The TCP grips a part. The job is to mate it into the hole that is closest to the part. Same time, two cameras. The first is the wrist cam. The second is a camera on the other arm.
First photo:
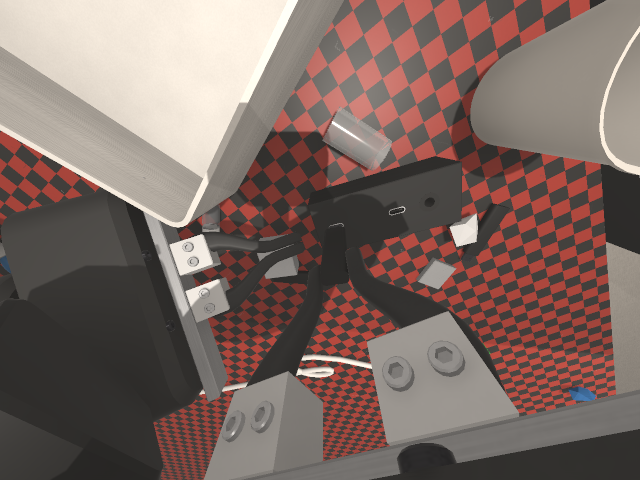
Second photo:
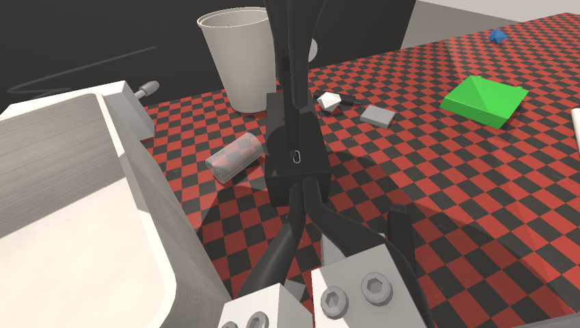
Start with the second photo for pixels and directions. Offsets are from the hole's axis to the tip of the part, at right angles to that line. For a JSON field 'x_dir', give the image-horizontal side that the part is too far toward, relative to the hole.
left
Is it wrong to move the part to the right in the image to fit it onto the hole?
No
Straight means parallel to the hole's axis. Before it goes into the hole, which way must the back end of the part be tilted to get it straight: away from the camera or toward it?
The back end must be tilted 3.4° away from the camera.
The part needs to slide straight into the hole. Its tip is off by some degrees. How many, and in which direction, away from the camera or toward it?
3.4 degrees, away from the camera.
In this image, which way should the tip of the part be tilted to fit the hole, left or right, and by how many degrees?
Right, 1.5 degrees
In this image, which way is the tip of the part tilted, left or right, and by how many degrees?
Left, 1.5 degrees
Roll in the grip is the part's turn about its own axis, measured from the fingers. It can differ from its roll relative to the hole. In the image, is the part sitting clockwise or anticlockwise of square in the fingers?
clockwise
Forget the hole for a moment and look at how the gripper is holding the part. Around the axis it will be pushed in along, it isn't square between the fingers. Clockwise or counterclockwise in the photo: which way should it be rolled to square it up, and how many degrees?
counterclockwise, 18.6 degrees
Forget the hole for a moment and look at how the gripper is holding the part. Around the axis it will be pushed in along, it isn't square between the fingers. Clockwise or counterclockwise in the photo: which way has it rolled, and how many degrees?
clockwise, 18.6 degrees
